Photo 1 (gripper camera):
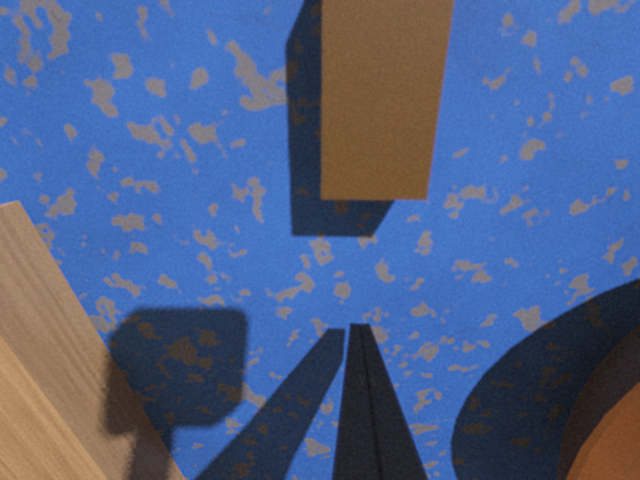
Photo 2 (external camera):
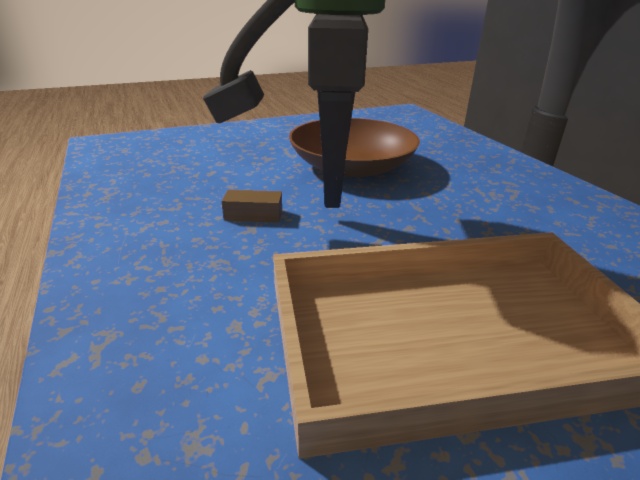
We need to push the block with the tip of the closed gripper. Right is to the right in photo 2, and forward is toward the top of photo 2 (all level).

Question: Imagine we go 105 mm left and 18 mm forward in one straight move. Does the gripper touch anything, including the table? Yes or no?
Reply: Yes
